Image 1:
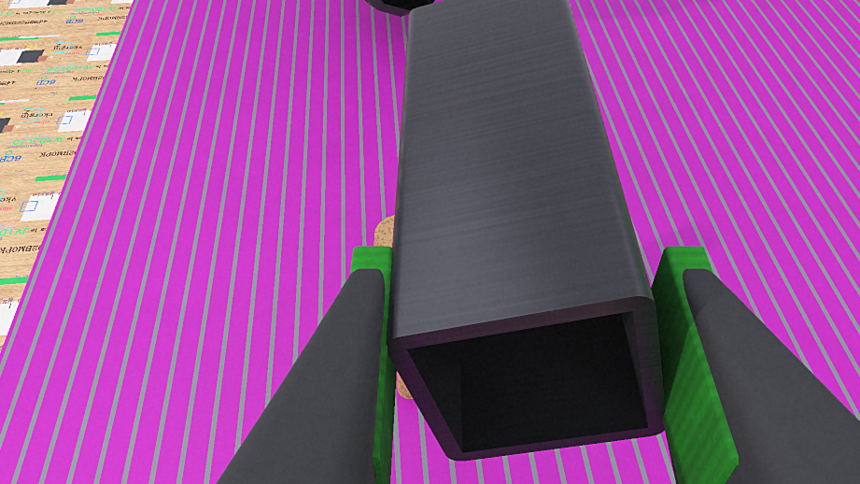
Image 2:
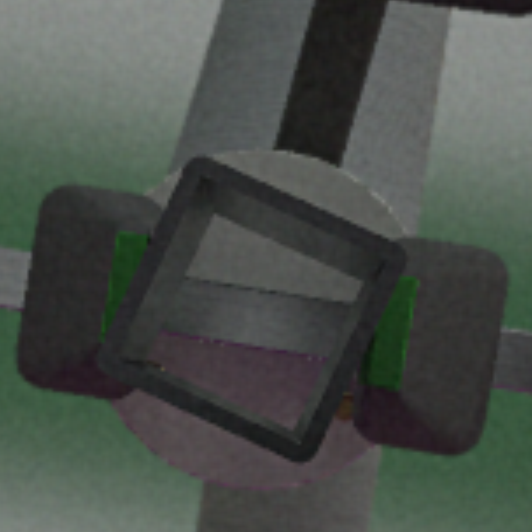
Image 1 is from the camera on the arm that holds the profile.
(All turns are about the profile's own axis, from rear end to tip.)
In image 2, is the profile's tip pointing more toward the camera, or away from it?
Toward
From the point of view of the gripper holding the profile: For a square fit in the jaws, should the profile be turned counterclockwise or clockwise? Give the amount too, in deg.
Clockwise, 15.7 degrees
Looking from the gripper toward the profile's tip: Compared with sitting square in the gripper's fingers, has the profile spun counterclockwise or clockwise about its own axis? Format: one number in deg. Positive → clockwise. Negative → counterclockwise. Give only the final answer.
-15.7
